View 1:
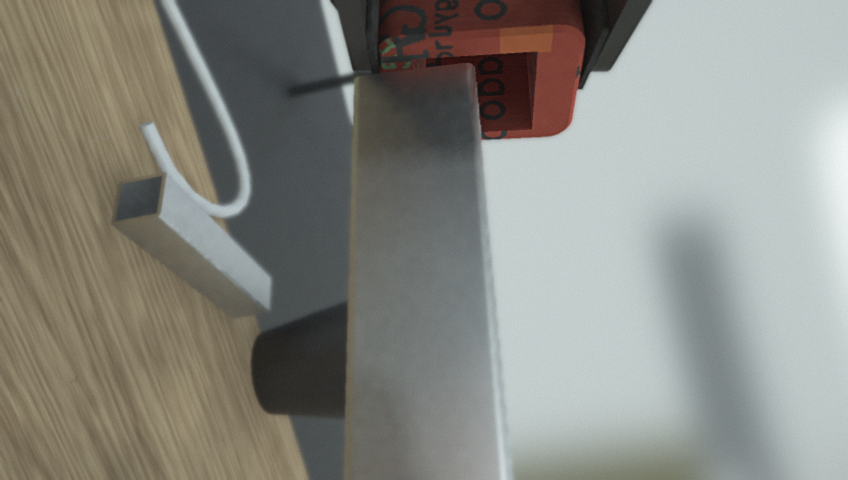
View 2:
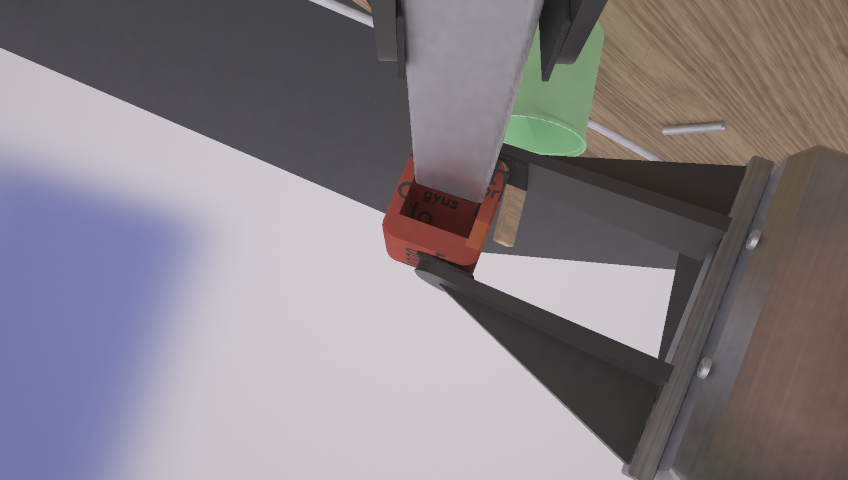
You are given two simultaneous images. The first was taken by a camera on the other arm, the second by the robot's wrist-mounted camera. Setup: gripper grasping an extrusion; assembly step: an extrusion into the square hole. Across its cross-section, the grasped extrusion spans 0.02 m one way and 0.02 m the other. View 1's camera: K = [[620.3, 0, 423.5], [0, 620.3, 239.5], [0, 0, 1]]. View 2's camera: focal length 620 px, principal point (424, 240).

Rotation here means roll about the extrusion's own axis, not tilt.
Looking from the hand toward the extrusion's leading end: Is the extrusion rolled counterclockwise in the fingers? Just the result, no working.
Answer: No
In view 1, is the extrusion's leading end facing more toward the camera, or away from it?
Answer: Away
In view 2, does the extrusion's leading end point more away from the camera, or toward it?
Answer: Away
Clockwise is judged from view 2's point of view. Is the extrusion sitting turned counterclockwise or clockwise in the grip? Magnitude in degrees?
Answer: Clockwise, 18.2 deg
